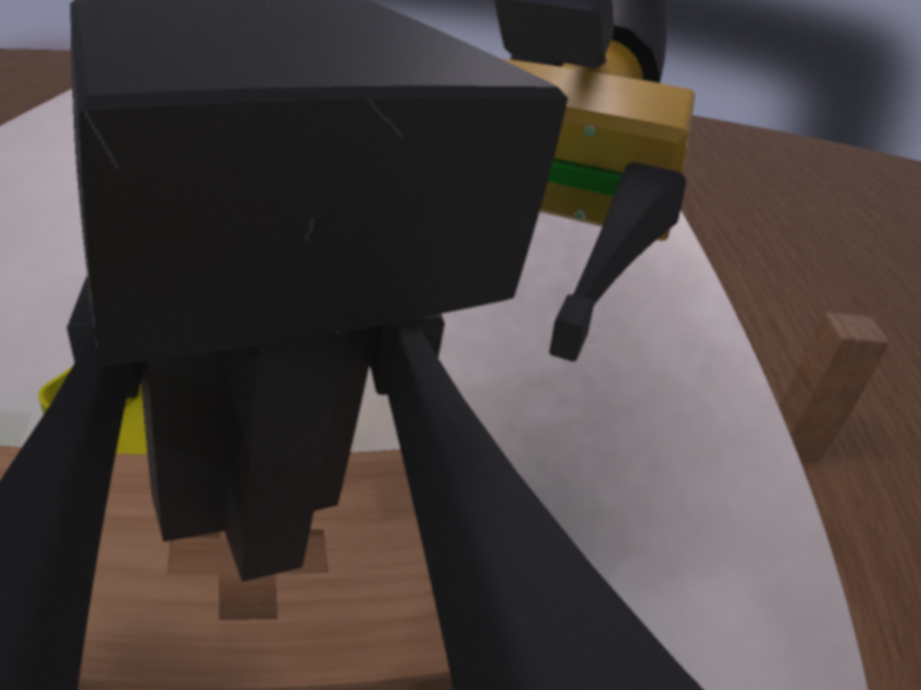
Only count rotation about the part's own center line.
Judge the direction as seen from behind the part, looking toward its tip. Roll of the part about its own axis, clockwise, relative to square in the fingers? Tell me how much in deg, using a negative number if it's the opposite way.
-16
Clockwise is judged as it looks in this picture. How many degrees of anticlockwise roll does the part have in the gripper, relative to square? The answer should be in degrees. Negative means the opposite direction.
16
